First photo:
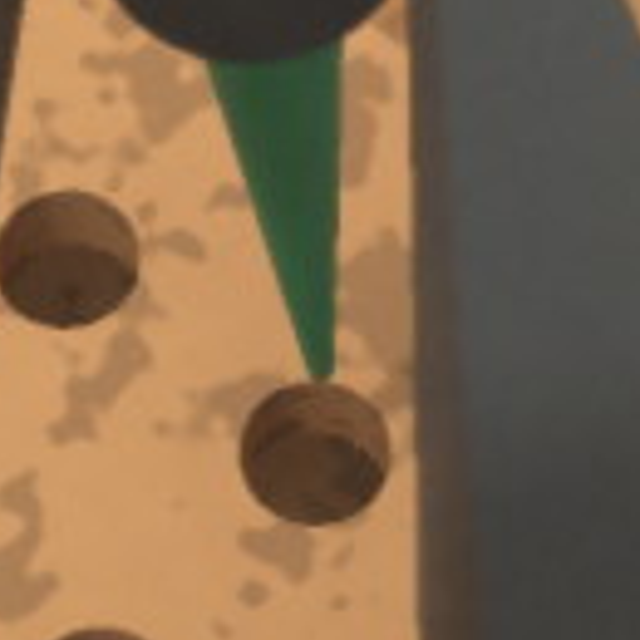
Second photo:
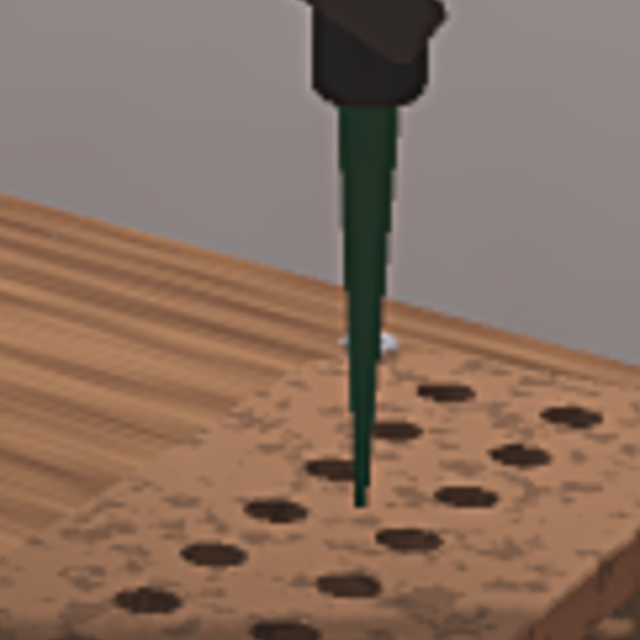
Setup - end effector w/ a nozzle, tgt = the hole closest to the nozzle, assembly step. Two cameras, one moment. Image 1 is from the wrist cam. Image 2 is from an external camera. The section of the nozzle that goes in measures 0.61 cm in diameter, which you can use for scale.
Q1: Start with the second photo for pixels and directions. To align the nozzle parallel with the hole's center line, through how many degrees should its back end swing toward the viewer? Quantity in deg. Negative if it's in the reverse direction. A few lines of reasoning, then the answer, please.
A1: If it were straight, the nozzle would be seen about 69° from end-on
It's seen about 72° from end-on
Its back end leans 72 - 69 = 3° away from the viewer, so its tip points toward the viewer
=> 3
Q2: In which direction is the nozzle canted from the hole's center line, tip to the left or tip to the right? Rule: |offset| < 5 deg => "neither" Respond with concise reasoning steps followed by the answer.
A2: Tip at x=360, y=506
30 mm back along its center line: x=366, y=209
If it were straight, that would be at x=372, y=213
The difference has a component of 6.2 px to the left
At about 10.6 px/mm, that's 6.2 / 10.6 = 0.6 mm
Its back end leans asin(0.6 / 30) = 1° that way, so its tip points to the right
=> neither
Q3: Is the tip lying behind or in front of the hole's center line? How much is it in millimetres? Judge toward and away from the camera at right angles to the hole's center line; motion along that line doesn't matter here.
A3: 0.0 mm
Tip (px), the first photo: x=320, y=367
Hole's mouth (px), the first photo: x=315, y=452
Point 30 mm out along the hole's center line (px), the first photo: x=313, y=178
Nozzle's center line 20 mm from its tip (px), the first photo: x=292, y=180
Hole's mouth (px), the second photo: x=349, y=585
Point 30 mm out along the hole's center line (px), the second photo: x=360, y=295
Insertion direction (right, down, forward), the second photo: [0.01, 0.97, 0.24]
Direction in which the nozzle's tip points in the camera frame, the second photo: [0.02, 0.98, 0.19]
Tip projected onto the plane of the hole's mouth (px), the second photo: x=357, y=586
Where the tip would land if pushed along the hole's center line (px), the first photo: x=320, y=436
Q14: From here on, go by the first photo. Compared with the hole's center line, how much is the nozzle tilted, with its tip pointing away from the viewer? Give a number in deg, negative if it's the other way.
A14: 0
